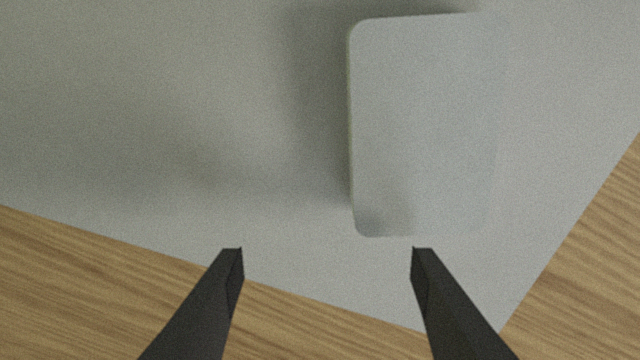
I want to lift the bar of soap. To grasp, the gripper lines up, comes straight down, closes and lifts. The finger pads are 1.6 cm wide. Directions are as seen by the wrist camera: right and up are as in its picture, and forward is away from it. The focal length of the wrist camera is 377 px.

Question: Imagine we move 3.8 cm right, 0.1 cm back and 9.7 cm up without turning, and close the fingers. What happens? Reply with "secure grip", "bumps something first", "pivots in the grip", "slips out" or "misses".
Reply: secure grip

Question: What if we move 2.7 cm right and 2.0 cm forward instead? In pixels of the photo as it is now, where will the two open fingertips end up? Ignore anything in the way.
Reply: (310, 253) and (458, 253)

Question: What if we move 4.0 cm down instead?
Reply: (243, 358) and (410, 359)
